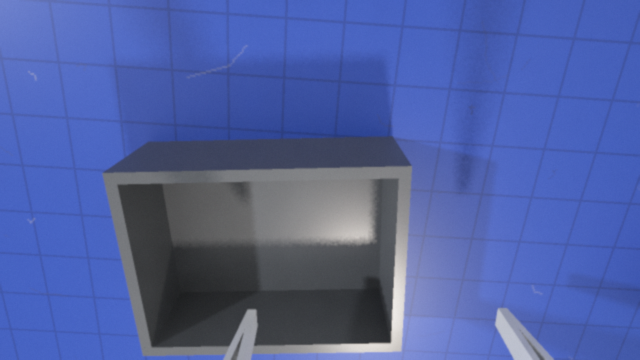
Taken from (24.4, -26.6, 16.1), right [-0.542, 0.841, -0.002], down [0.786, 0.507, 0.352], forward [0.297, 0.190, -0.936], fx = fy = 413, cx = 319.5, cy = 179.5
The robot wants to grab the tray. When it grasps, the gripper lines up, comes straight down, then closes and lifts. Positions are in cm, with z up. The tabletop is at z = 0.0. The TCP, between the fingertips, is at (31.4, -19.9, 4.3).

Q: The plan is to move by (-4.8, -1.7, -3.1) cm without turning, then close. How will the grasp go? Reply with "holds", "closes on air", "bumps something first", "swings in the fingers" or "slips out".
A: bumps something first

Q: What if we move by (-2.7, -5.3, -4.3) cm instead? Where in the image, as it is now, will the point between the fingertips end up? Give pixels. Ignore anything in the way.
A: (295, 141)

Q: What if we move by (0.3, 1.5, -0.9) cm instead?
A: (400, 324)

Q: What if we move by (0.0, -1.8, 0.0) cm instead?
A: (333, 293)

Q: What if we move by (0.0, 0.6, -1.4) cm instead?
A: (384, 300)

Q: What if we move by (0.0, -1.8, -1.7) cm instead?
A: (332, 267)

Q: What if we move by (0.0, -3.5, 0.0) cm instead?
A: (290, 270)
